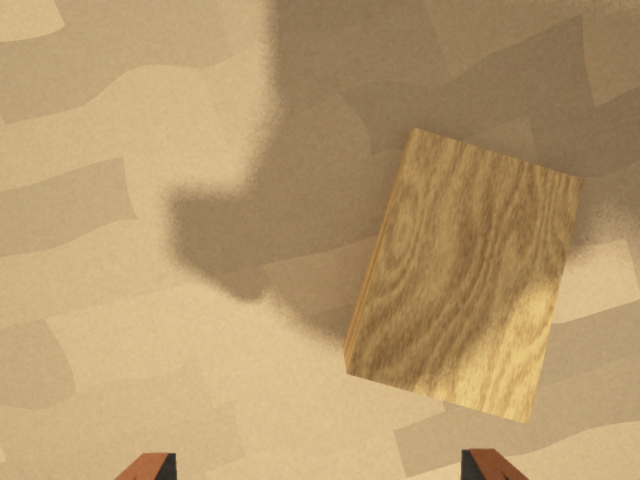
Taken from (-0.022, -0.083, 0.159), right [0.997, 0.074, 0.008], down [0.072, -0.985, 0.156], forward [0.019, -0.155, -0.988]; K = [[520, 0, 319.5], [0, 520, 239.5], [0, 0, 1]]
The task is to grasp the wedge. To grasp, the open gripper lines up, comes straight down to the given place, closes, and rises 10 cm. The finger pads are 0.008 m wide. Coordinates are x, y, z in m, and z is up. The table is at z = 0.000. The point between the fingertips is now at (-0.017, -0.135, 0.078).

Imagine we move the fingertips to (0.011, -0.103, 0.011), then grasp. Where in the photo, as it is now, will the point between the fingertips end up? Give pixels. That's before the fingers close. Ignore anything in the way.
(426, 238)

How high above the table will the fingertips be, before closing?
0.011 m

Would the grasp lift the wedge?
No
